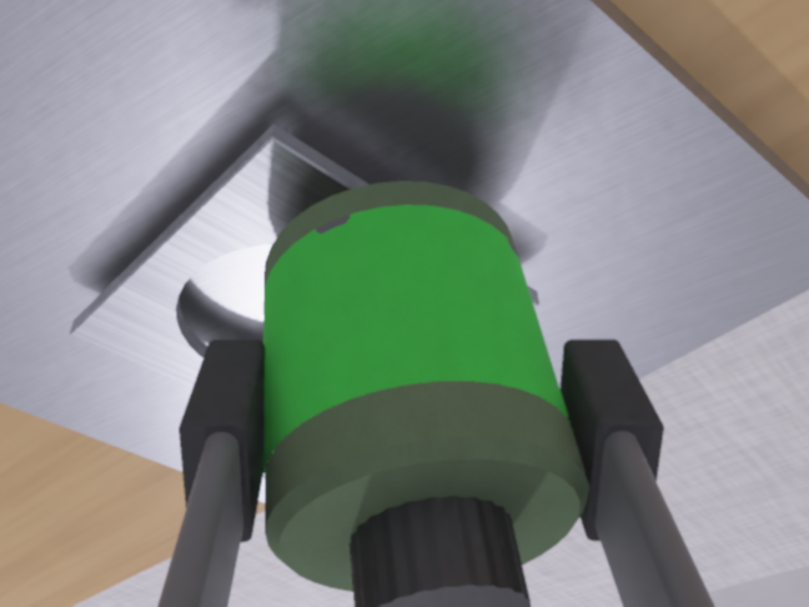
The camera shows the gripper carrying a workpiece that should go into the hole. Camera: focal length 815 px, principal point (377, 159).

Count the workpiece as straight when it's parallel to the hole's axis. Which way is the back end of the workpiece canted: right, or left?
It's canted right.
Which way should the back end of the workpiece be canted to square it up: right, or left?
It should be canted left.
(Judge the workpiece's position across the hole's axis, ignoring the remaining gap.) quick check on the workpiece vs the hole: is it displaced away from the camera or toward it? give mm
toward the camera, 25 mm
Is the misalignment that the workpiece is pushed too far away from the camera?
No
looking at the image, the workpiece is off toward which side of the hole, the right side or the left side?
the right side
